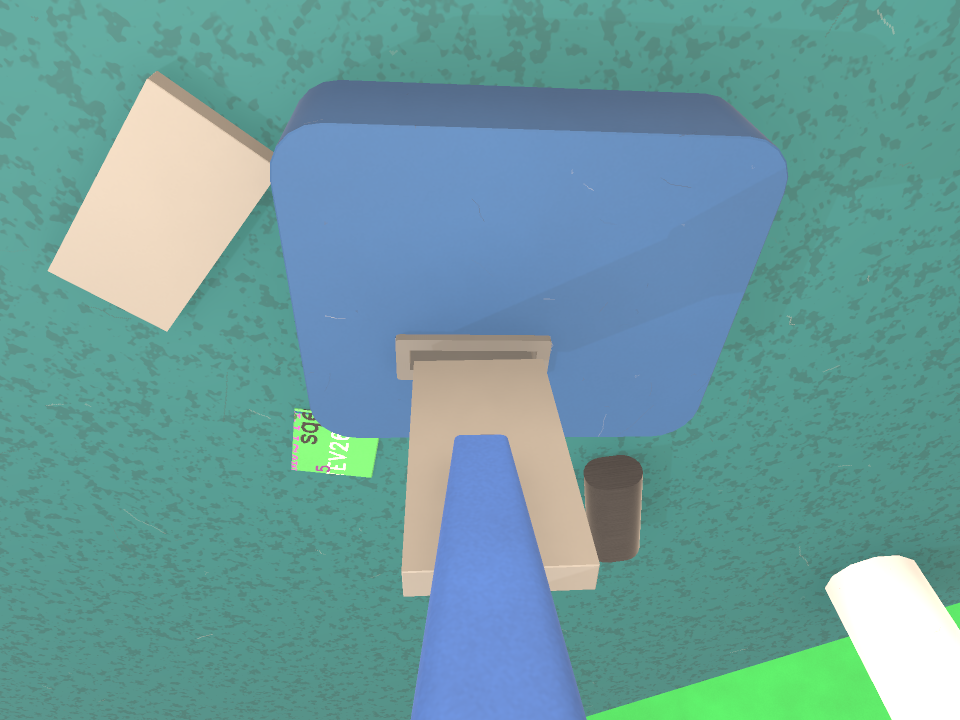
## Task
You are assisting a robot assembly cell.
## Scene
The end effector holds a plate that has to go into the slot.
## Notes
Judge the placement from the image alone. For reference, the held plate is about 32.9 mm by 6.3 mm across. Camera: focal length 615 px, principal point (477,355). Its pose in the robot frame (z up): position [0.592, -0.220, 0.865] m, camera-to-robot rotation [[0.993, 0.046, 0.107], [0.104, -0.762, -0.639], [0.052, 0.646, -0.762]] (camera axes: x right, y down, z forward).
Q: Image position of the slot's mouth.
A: (473,360)

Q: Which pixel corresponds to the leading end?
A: (478,370)

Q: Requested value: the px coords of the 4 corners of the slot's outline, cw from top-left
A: (409,350), (537,351), (534,370), (409,370)

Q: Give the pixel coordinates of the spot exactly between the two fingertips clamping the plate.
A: (479,462)

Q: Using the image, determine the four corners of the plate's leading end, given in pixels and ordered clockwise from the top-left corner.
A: (413,360), (542,358), (541,378), (414,381)

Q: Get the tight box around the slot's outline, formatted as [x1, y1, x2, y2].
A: [409, 350, 537, 370]

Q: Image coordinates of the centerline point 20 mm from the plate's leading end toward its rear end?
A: (483,417)

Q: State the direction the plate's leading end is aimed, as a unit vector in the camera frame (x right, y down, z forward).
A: [-0.06, -0.52, 0.85]

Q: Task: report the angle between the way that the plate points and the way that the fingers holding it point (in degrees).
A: 9 degrees

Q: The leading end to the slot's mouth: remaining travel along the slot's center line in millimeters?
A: 4.3 mm

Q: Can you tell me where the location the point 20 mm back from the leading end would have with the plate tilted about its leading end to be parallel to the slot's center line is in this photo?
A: (483,427)

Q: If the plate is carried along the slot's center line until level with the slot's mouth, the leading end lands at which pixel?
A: (477,359)

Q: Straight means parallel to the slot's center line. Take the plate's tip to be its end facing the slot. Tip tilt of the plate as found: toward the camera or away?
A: As found, the tip is tilted 9° away from the camera.

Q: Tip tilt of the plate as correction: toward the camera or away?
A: As correction, the tip should be tilted 9° toward the camera.

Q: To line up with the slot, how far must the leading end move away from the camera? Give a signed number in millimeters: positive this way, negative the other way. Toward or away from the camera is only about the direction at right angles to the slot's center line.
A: 0.5

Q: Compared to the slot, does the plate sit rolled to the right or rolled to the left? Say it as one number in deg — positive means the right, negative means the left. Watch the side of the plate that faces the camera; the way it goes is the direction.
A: -2

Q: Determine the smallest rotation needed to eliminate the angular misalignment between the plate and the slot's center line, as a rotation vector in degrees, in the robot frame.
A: [9, 1, 0]

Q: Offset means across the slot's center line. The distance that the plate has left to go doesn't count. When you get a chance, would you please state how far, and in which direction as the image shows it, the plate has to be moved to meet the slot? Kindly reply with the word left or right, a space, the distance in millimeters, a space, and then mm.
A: left 1.2 mm

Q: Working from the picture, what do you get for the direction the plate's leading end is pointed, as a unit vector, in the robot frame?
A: [0.01, -0.15, -0.99]

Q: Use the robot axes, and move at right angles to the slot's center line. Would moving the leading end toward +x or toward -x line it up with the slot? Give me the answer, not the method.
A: -x
